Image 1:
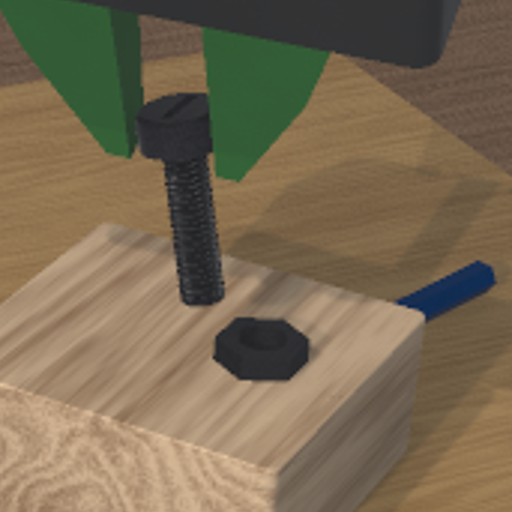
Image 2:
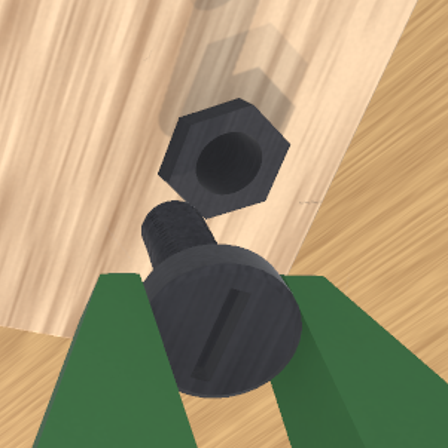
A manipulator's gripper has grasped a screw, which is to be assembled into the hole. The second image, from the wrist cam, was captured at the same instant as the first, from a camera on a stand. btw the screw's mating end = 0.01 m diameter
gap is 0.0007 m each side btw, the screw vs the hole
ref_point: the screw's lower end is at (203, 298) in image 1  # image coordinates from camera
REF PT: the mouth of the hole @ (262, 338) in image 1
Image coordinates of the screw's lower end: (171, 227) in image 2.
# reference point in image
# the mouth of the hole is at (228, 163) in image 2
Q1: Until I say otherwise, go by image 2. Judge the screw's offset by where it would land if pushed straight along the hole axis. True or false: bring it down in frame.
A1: False

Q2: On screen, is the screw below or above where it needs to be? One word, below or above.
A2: below

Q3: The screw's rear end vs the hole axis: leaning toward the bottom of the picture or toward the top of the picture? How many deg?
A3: up, 1°

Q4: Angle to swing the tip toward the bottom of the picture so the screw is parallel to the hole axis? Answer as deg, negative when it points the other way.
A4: -1

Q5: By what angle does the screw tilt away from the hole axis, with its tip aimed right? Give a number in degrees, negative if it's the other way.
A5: +12

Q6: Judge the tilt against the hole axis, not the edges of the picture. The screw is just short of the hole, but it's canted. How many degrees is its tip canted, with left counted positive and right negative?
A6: -12°
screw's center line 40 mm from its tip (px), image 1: (181, 127)
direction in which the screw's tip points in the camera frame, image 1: [0.17, 0.88, 0.45]
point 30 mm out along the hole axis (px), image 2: (312, 218)
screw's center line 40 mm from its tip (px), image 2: (213, 322)
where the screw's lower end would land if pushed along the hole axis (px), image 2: (150, 206)
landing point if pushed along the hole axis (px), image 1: (198, 343)

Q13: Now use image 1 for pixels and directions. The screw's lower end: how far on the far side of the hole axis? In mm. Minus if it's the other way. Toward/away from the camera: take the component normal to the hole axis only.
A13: -5.0

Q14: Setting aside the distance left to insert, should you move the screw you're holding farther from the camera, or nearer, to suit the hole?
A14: Farther

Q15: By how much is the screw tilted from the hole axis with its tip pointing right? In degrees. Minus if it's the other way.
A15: +11

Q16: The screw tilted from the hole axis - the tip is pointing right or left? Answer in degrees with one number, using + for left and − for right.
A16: -11
